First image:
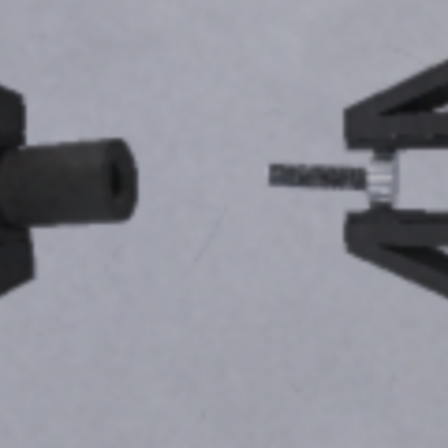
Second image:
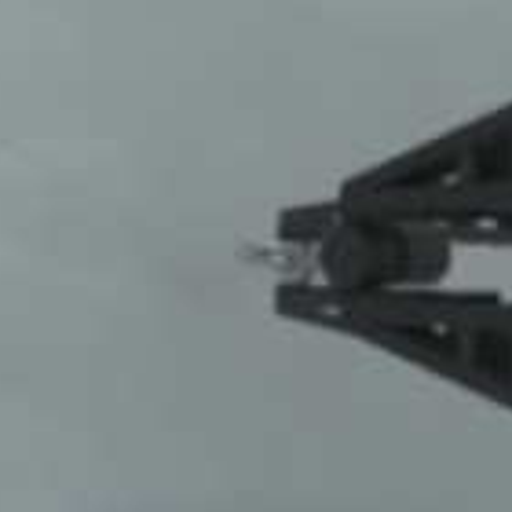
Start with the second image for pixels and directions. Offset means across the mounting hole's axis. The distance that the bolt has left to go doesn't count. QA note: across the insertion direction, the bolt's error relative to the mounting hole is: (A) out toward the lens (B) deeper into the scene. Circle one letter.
B
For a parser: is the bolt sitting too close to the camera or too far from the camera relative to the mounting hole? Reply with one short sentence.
It is too far from the camera.
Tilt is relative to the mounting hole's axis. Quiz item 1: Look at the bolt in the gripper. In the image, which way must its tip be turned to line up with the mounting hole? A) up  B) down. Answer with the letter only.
B
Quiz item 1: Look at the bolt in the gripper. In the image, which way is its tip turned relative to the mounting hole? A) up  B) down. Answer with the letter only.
A
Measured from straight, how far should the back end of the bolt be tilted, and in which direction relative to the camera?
4°, toward the camera
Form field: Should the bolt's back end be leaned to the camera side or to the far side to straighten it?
The back end should be leaned 4° to the camera side.
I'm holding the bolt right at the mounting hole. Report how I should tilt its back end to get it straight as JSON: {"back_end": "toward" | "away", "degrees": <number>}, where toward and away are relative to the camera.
{"back_end": "toward", "degrees": 4}
